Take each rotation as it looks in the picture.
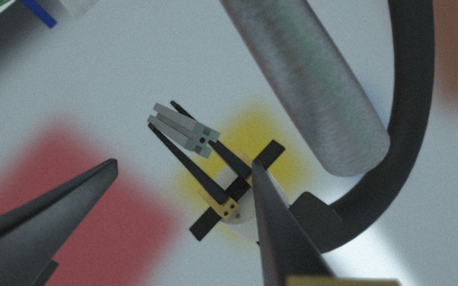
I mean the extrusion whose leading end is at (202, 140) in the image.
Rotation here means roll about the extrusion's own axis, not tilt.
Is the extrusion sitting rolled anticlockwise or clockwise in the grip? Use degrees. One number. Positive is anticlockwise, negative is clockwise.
18

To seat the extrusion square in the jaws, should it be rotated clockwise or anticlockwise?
clockwise
